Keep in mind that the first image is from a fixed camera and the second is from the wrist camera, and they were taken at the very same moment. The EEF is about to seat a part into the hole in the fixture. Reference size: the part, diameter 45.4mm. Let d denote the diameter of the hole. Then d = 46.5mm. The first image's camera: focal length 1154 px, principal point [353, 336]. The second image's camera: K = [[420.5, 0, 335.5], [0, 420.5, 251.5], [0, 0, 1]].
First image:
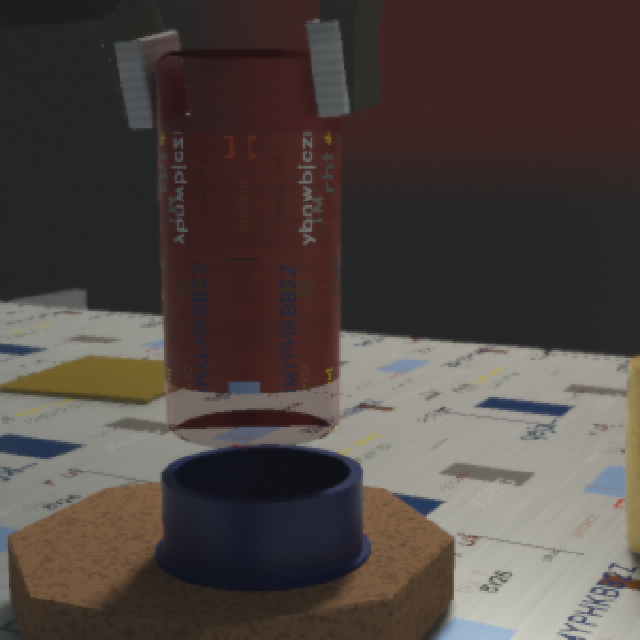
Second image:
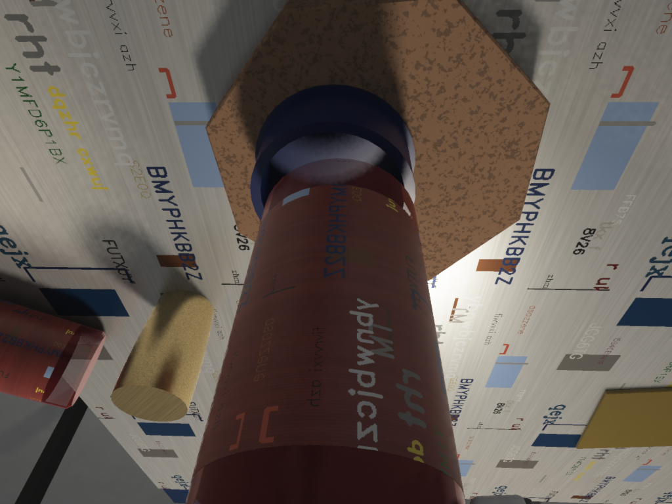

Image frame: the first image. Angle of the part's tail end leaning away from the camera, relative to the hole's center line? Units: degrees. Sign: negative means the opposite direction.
0
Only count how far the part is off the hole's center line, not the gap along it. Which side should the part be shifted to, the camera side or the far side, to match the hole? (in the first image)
The camera side, 1.5 mm.
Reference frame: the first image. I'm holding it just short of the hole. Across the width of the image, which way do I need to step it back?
To the right.
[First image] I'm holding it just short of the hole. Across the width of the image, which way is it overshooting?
To the left.
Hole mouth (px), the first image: [262, 471]
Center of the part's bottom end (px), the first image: [253, 428]
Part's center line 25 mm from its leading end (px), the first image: [252, 334]
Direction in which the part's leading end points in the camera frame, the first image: [0.00, 0.98, 0.17]
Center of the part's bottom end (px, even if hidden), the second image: [339, 221]
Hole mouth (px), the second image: [332, 198]
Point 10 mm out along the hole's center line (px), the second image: [331, 217]
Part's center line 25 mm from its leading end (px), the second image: [336, 281]
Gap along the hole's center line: 11.4 mm
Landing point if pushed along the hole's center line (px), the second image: [340, 199]
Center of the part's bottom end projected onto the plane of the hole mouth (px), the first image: [254, 469]
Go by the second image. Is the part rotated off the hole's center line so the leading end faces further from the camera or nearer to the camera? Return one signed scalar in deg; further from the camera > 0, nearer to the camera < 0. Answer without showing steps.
0
